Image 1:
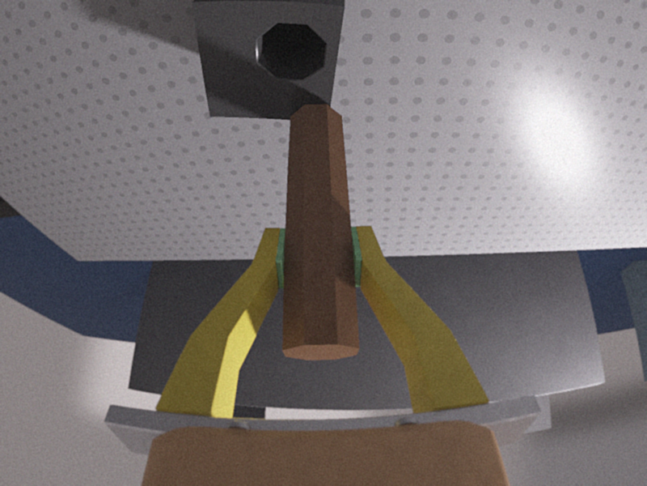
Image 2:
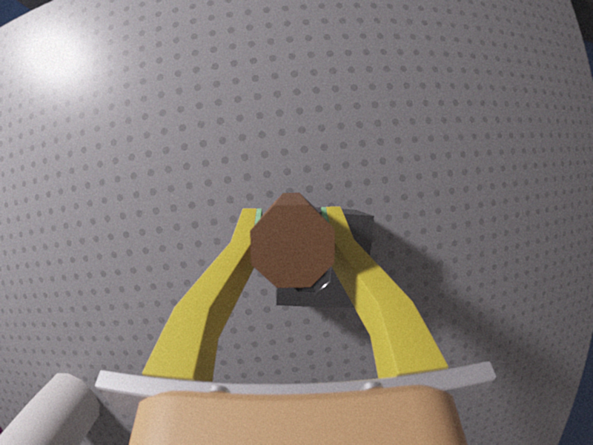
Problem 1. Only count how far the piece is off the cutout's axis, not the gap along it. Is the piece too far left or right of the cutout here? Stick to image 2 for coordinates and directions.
left
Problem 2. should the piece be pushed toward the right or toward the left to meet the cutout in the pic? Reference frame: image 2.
toward the right
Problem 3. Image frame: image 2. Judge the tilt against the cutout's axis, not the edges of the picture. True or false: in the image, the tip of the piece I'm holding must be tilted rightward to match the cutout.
False
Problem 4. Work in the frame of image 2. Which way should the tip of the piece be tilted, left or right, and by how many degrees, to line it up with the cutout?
Left, 3 degrees
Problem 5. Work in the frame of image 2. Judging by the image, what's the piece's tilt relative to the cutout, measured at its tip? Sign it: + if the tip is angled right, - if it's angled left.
3°
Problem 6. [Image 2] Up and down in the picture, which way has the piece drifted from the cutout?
Up
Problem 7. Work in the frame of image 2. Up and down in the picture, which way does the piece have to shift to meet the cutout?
Down
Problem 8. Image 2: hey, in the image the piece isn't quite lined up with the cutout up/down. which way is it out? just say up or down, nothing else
up
